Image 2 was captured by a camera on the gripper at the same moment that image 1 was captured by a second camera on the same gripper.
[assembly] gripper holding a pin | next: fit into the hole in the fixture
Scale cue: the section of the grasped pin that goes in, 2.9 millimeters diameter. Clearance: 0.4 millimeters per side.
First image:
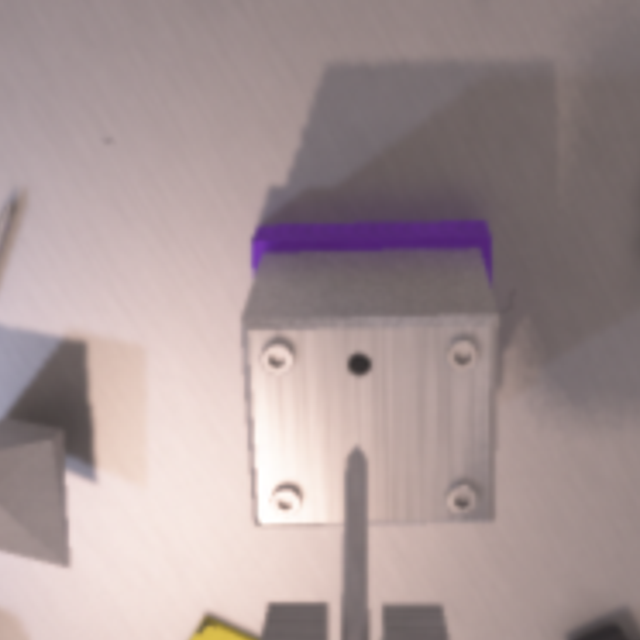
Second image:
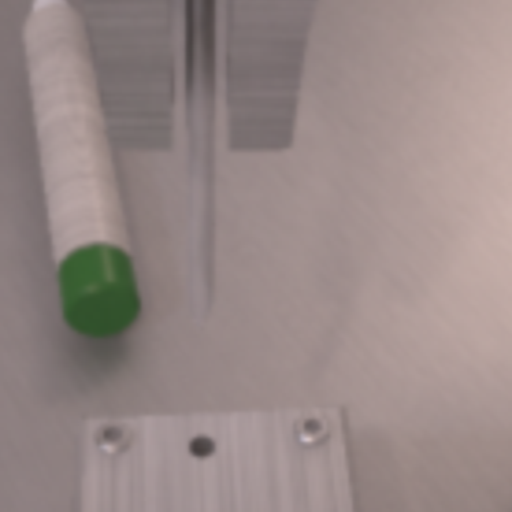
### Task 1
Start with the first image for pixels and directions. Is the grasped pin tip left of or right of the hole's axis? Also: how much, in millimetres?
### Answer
right, 0.2 mm

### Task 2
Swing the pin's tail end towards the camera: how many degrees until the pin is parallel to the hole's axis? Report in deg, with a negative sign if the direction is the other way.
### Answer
3

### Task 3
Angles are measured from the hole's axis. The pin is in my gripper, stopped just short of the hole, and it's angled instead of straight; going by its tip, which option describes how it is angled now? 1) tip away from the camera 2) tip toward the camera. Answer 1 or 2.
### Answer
2

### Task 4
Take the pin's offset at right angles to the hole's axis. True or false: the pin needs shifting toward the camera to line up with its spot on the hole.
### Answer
True

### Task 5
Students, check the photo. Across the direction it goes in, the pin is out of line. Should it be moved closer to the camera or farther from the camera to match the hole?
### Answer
Closer
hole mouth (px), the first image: (359, 364)
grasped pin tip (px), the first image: (356, 445)
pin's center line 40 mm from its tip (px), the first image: (354, 632)
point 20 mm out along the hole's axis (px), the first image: (356, 419)
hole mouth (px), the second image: (202, 446)
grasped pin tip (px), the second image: (200, 328)
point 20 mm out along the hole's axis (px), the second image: (199, 351)
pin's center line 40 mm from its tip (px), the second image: (200, 75)
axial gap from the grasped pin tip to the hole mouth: 25.7 mm
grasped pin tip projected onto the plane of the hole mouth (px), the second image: (203, 453)
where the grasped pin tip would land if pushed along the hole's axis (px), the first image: (360, 372)

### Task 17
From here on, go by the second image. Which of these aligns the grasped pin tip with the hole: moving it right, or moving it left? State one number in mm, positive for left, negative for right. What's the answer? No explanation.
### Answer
0.1
